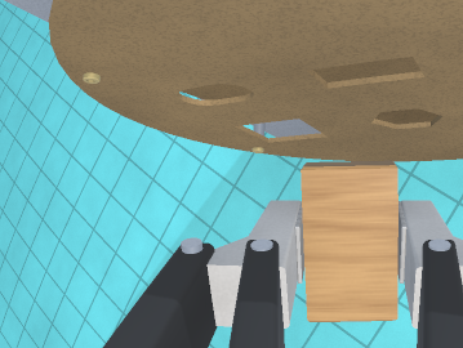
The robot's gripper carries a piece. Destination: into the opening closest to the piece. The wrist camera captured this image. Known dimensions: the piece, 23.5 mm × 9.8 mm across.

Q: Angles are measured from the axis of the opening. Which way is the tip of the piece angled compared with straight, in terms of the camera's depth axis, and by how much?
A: Toward the camera, 19°

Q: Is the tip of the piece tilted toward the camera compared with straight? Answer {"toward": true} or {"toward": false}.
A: {"toward": true}

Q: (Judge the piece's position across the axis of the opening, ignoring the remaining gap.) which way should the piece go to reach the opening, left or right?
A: right

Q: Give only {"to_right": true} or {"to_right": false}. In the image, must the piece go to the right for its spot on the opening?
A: {"to_right": true}

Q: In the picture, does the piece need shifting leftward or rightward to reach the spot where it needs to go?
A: It needs shifting rightward.
